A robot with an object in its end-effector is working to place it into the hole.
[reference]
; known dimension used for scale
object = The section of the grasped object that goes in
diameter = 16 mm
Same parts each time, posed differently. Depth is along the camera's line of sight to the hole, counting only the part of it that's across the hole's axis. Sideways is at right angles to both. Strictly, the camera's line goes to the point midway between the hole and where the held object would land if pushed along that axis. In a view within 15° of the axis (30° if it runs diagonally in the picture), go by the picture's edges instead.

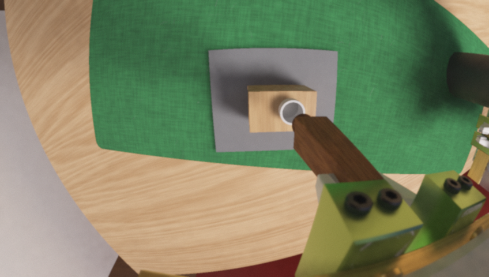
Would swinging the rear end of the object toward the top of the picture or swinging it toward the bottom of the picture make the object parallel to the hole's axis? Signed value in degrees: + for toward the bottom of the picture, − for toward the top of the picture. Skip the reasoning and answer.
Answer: 0
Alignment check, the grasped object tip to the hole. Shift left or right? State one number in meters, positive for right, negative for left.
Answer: 0.0000
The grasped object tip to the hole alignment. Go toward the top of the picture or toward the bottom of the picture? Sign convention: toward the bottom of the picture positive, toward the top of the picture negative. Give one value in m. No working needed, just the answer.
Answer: 0.0000
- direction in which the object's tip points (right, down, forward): [-0.04, -0.38, 0.93]

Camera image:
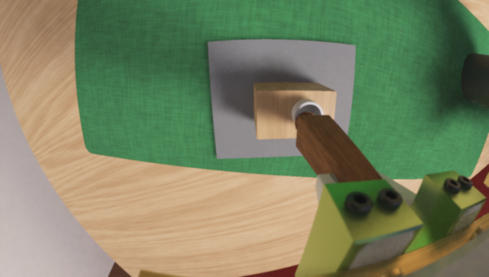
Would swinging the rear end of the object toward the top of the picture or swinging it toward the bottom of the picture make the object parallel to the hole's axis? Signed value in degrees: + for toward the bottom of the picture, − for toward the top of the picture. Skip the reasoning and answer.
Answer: 0
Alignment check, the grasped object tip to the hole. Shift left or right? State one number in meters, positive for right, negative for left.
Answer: 0.0024
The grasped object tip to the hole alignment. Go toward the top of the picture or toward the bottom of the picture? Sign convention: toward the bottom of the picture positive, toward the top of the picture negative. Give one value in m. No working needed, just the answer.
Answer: -0.0038
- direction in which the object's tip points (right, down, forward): [-0.01, -0.40, 0.92]

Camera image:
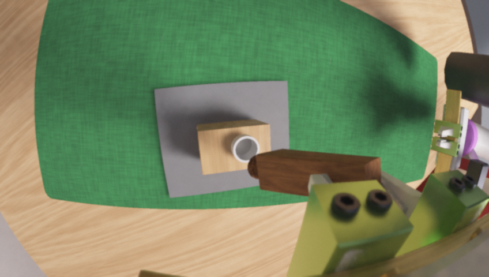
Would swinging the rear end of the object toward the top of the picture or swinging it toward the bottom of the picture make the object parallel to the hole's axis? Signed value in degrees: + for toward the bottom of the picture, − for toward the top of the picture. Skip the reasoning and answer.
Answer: 13
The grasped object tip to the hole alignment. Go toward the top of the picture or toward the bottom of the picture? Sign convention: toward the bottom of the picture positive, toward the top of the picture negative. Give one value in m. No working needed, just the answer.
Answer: -0.0047
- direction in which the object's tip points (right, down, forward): [-0.48, 0.05, 0.88]

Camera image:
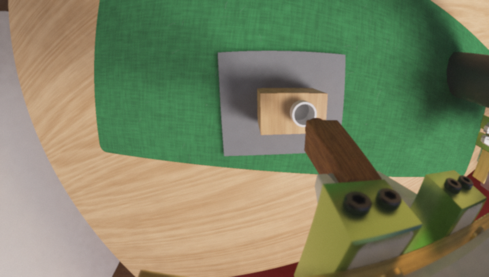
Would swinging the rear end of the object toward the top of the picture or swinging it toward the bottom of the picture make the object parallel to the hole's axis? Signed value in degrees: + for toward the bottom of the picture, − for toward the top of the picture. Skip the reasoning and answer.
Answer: 0
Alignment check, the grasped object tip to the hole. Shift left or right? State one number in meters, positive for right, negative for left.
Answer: -0.0004
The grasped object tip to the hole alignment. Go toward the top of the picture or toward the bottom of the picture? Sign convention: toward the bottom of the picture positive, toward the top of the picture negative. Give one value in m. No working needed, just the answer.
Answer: -0.0030
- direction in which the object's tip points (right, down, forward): [0.10, -0.34, 0.94]

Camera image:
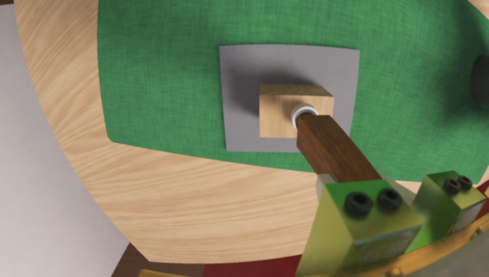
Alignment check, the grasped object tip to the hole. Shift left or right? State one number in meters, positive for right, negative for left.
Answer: 0.0008
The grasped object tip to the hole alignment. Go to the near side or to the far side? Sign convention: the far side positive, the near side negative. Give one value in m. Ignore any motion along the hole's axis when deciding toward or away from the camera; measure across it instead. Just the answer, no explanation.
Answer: 0.0043
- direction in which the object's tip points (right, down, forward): [0.00, -0.40, 0.92]

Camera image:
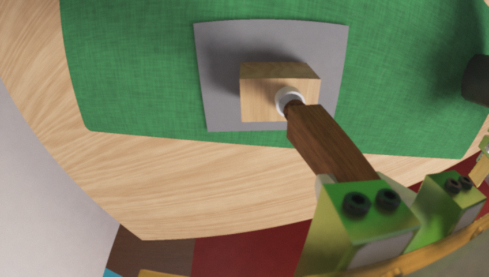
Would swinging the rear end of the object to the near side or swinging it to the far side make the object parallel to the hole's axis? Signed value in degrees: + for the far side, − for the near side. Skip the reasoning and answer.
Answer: 2
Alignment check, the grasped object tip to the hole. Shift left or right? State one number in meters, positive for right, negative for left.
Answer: -0.0008
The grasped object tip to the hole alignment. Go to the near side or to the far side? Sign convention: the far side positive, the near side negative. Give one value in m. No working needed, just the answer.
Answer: 0.0017
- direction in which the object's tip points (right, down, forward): [-0.14, -0.51, 0.85]

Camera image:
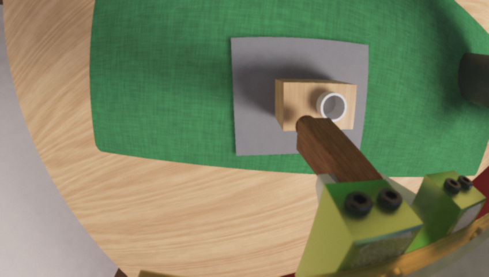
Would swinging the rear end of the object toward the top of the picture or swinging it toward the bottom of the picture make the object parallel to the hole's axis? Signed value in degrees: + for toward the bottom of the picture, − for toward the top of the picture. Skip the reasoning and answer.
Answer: -1
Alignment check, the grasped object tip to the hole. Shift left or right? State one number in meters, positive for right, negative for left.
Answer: 0.0209
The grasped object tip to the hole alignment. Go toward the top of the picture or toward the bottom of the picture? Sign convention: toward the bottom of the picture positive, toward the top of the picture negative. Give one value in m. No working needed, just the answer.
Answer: -0.0127
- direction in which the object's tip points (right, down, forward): [0.00, -0.36, 0.93]

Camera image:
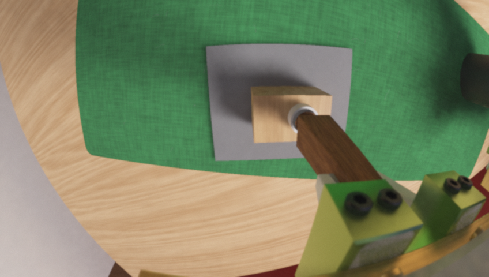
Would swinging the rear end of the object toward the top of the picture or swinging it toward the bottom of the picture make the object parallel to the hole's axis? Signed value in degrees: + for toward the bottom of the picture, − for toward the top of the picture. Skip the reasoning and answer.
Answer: 0
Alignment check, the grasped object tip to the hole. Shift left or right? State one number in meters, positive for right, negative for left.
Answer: 0.0000
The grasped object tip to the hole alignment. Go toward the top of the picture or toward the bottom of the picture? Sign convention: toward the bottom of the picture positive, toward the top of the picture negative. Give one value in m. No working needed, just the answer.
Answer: 0.0000
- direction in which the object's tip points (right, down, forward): [0.00, -0.40, 0.92]
